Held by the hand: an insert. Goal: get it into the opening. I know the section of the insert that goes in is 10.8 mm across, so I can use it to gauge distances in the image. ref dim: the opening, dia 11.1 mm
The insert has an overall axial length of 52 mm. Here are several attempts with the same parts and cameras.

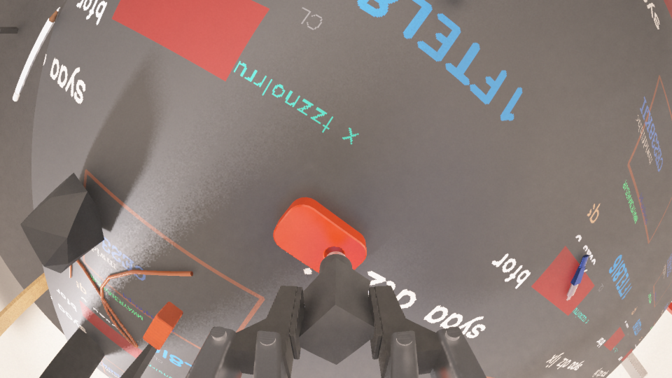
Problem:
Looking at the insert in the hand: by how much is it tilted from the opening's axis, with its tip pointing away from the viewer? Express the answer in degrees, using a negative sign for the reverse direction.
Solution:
6
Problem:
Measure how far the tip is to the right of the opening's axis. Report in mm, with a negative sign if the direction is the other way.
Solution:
1.0
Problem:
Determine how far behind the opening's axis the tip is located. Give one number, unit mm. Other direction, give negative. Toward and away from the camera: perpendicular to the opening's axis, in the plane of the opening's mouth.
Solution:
-4.4
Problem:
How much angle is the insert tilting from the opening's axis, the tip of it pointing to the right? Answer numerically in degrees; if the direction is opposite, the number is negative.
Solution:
-1
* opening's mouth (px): (334, 255)
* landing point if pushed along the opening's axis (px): (336, 248)
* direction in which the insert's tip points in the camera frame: [0.00, -0.24, 0.97]

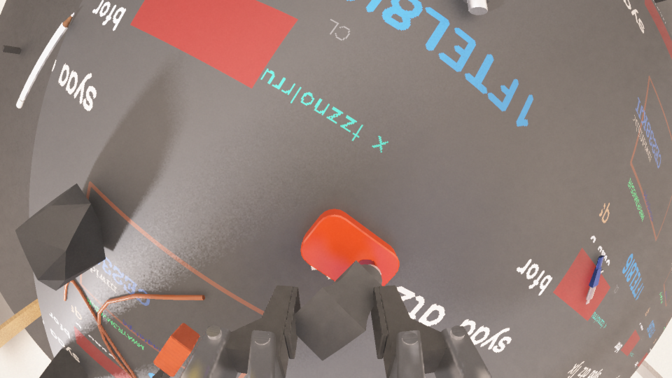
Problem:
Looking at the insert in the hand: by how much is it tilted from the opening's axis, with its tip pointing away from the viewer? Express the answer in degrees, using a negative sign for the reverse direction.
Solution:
14
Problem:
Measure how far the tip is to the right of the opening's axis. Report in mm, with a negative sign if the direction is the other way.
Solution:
1.9
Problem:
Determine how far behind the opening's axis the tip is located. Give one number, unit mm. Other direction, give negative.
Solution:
0.7
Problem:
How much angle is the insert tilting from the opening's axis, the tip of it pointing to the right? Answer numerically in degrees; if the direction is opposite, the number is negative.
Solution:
21
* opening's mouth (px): (365, 269)
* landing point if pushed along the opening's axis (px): (369, 269)
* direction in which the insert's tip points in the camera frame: [0.41, -0.04, 0.91]

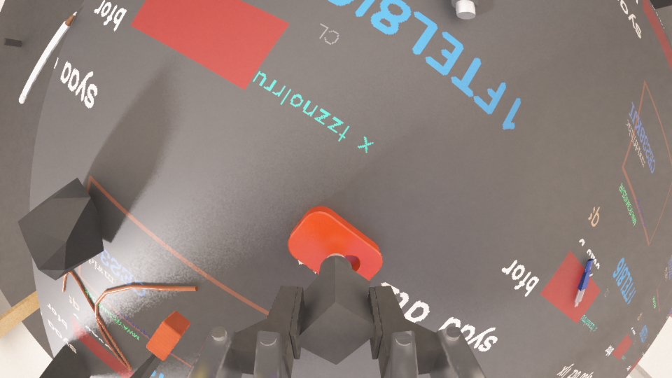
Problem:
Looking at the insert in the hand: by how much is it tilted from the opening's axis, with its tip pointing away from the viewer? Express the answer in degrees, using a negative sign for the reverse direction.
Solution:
0
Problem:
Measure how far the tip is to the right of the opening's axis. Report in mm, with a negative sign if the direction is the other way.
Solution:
-7.0
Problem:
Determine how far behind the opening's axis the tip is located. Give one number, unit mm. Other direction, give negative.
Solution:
-5.7
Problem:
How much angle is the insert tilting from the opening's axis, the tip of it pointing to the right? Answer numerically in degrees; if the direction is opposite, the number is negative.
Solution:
0
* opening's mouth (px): (349, 264)
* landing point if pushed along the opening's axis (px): (335, 255)
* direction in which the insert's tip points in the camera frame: [0.00, -0.21, 0.98]

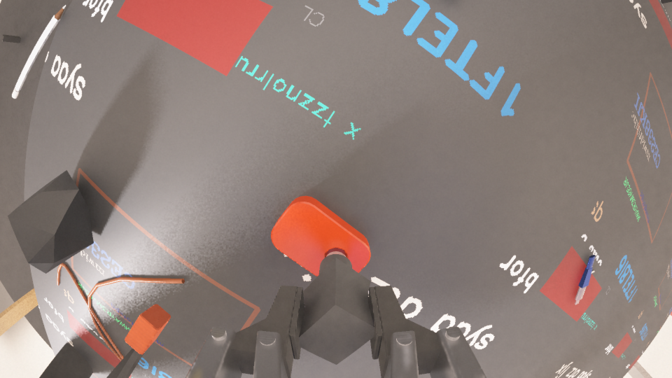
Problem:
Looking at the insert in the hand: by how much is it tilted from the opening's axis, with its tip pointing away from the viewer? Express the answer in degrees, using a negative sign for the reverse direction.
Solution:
0
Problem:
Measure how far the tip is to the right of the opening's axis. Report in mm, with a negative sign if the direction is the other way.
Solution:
0.0
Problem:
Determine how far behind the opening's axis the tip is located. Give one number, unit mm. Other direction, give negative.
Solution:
0.0
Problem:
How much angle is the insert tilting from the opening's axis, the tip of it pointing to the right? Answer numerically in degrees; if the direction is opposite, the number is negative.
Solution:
0
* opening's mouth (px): (336, 258)
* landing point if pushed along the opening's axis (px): (336, 258)
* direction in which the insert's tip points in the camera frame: [0.00, -0.24, 0.97]

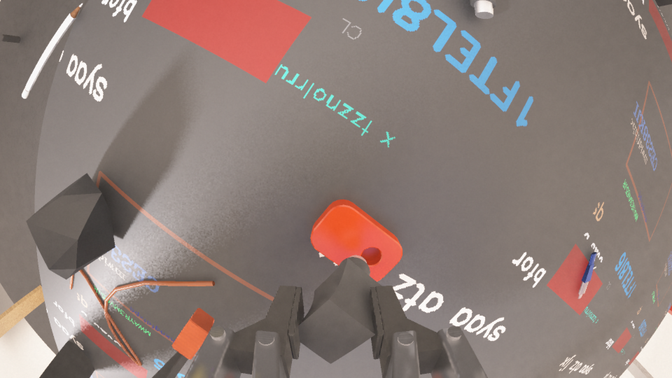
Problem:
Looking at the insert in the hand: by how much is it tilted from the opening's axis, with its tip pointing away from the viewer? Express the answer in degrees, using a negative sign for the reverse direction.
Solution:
6
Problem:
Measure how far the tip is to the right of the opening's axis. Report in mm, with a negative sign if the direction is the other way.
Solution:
-8.2
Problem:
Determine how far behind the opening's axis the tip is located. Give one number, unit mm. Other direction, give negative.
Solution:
-4.2
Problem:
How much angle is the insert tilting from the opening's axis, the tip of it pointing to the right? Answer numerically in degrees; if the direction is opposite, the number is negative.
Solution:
12
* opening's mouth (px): (371, 256)
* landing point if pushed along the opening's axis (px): (354, 253)
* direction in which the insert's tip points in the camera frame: [0.23, -0.18, 0.96]
